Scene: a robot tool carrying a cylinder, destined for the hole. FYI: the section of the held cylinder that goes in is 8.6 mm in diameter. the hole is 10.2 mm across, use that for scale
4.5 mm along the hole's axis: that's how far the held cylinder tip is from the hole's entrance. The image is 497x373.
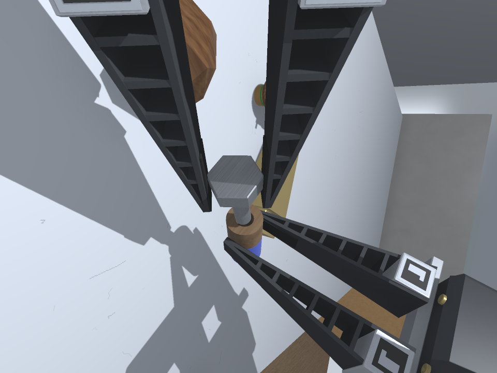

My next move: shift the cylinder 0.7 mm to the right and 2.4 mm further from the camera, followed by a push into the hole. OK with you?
No. Swing the cylinder's tail end 4 degrees to the right and 7 degrees further from the camera, pivoting on its tip. Then make that move, and guide it straight in.
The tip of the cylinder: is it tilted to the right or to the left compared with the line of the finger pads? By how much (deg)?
right, 4 degrees
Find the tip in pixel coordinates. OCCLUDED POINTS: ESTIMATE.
[243, 217]
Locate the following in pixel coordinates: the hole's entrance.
[244, 218]
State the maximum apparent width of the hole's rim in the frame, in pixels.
18 px
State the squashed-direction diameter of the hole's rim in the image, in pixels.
15 px
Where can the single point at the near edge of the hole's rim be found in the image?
[244, 226]
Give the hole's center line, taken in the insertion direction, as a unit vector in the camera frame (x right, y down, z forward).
[0.00, 0.62, 0.78]
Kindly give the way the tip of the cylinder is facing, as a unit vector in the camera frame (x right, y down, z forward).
[0.07, 0.52, 0.85]
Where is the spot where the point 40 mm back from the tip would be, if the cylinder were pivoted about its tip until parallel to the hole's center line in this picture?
[241, 168]
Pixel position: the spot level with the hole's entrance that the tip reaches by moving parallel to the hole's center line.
[243, 222]
